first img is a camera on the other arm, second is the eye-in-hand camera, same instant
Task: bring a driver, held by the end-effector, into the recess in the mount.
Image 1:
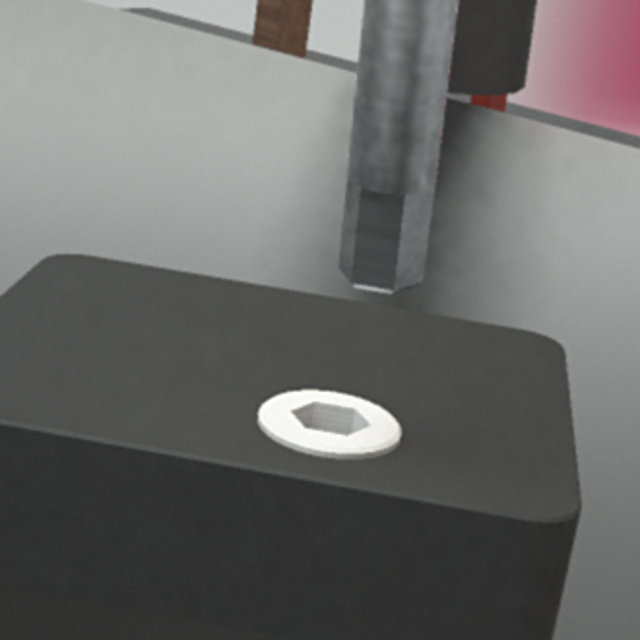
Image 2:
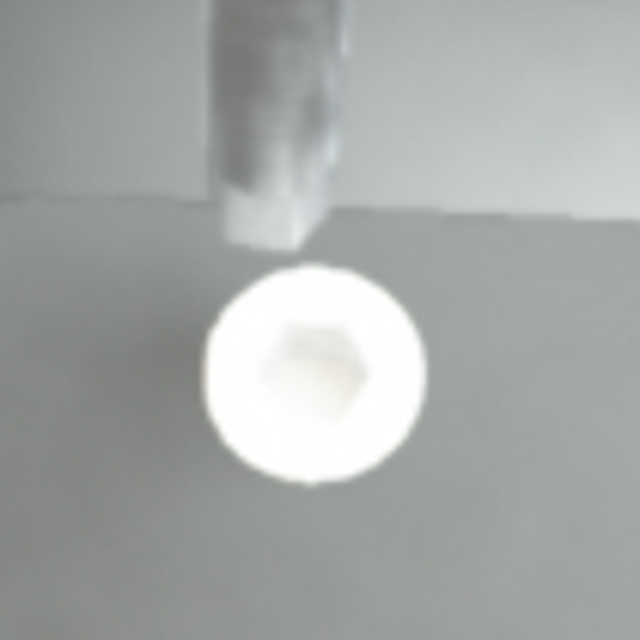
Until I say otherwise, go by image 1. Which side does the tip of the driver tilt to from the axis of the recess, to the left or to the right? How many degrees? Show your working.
Tip at [379, 279]
20 mm back along its center line: [402, 75]
If it were straight, that would be at [412, 73]
The difference has a component of 9.3 px to the left
At about 10.98 px/mm, that's 9.3 / 10.98 = 0.8 mm
Its top leans asin(0.8 / 20) = 2° that way, so its tip points to the right
Final answer: right, 2°
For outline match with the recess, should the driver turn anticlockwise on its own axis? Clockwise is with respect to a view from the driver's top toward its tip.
yes
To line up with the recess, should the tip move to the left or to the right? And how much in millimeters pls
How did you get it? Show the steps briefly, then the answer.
Tip at [379, 279], recess at [330, 418]
Gap along the axis ≈ 17.9 mm
Pushed straight in, it lands at [353, 447]
Its miss has a component of 26.7 px to the right
Scale that way ≈ 9.76 px/mm
Offset = 26.7 / 9.76 = 2.7 mm
Final answer: left, 2.7 mm
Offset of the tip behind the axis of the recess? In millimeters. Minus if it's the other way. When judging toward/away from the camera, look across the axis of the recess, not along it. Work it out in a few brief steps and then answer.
Image 1: tip at [379, 279], recess at [330, 418]
Image 2: tip at [268, 199], recess at [313, 371]
Let g be the gap along the axis, d the offset away from image 1's camera, and s the offset to the right in image 1
s ≈ 2.7 mm
In image 1 it looks 13.9 mm out along the axis: 0.92 g + 0.39 d = 13.9
In image 2 it looks 11.3 mm out along the axis: 0.28 g - 0.96 d + 0.04 s = 11.3
Solving: g = 17.8 mm, d = -6.5 mm
Final answer: -6.5
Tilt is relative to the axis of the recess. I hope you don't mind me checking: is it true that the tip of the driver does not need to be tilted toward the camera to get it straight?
No
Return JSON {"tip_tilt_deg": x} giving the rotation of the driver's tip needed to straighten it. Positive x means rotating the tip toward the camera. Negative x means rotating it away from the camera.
{"tip_tilt_deg": 4}
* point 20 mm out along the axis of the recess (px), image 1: [358, 236]
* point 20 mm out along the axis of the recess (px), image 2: [309, 284]
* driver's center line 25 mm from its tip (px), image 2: [276, 28]
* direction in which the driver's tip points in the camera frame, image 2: [-0.04, 0.43, 0.90]
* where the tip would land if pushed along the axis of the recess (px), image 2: [275, 283]
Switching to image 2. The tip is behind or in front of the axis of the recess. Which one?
behind
